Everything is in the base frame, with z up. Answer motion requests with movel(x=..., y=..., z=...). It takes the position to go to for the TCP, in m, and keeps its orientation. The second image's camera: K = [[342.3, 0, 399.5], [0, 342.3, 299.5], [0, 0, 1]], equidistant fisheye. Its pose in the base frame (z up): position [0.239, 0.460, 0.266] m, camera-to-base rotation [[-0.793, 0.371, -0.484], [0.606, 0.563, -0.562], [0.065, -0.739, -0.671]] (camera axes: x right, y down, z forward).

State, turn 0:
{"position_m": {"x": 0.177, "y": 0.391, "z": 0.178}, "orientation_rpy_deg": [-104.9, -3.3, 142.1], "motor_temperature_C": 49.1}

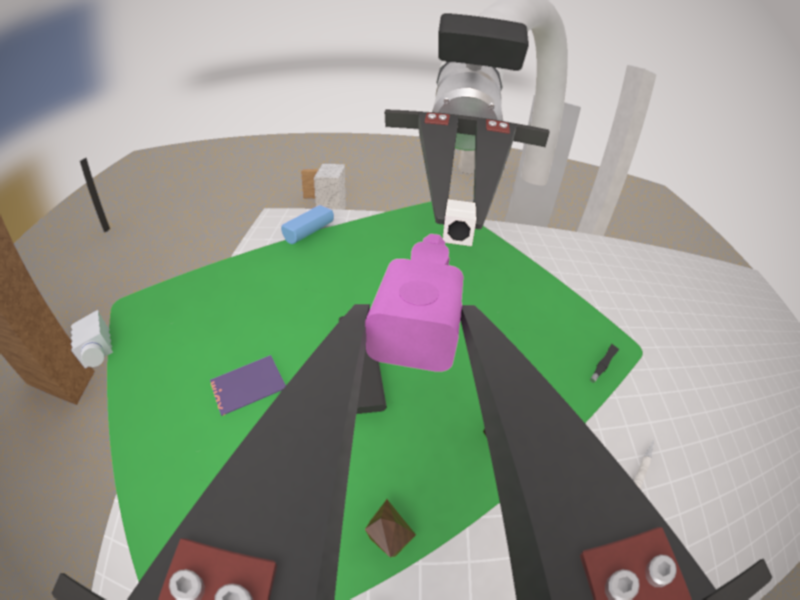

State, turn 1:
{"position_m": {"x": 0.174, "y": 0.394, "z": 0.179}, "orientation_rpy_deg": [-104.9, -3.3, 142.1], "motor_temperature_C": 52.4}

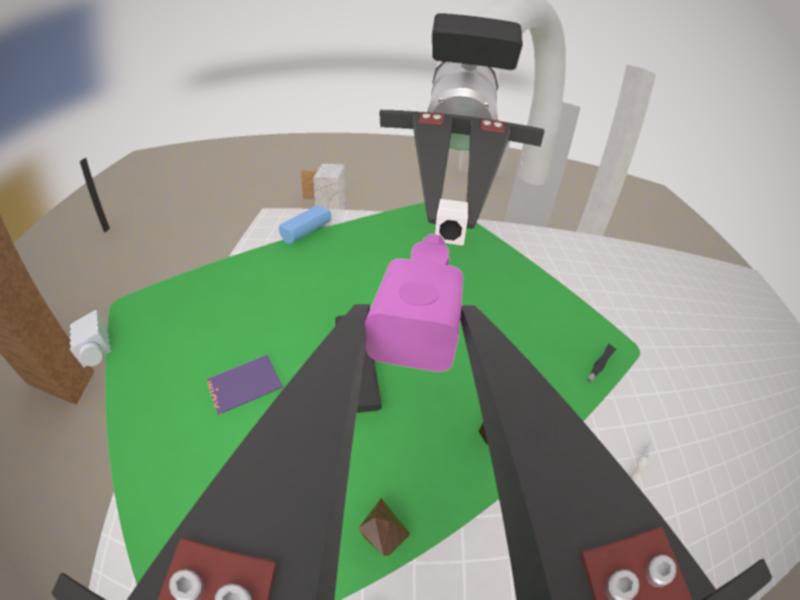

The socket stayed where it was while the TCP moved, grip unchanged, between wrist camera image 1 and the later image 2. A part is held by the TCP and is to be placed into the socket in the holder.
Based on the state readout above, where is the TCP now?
{"x": 0.174, "y": 0.394, "z": 0.179}

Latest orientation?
[-104.9, -3.3, 142.1]

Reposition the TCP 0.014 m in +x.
movel(x=0.188, y=0.394, z=0.179)
